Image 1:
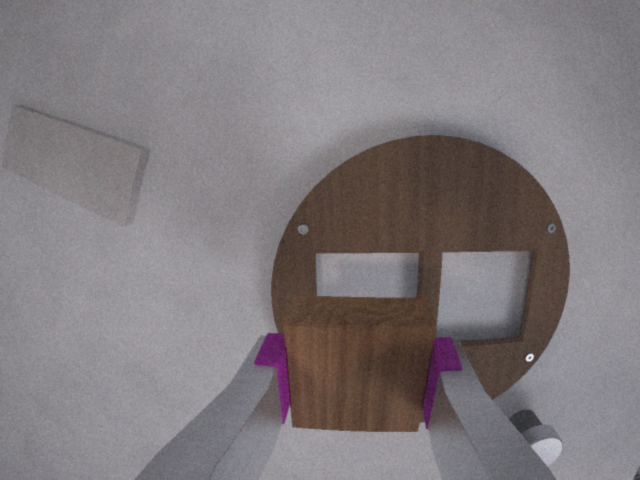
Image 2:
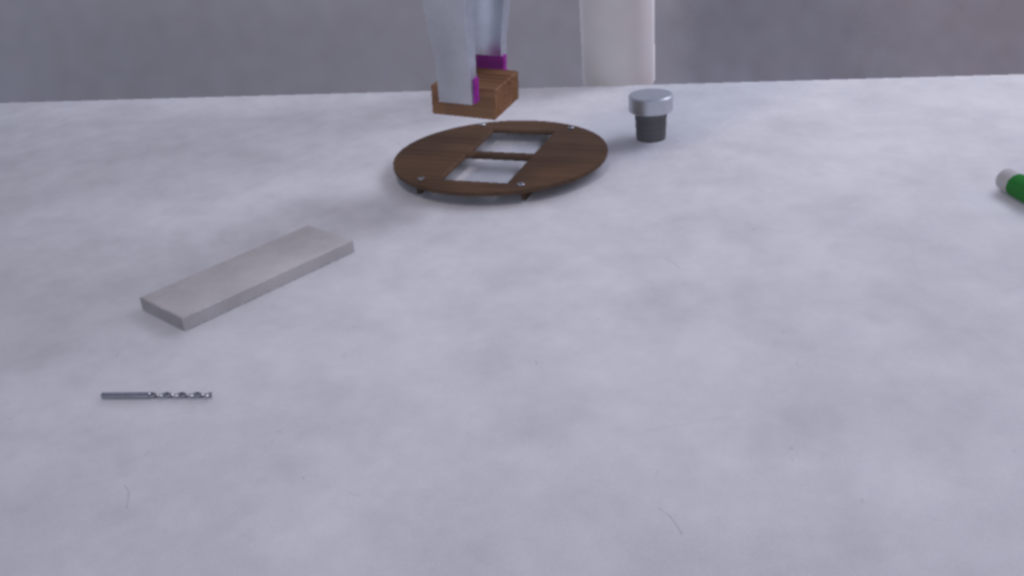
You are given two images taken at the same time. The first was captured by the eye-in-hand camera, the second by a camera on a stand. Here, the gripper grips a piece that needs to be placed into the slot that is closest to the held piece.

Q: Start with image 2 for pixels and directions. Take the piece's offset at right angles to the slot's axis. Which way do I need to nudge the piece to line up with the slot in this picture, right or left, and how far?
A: Right, 2 mm

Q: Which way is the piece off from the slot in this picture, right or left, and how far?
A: Left, 2 mm

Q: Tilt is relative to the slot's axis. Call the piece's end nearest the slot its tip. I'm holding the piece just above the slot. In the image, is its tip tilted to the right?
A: No

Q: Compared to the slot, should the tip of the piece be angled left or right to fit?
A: Right.

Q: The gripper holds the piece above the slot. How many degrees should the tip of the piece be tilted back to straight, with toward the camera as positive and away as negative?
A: +3°

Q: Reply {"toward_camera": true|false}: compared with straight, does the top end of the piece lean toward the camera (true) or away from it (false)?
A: {"toward_camera": true}

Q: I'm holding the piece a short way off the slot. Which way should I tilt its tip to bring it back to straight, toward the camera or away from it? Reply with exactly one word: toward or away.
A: toward

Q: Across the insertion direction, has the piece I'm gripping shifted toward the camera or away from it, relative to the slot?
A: It has shifted toward the camera.

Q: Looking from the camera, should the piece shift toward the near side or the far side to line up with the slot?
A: Far side

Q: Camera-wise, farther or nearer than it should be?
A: Nearer
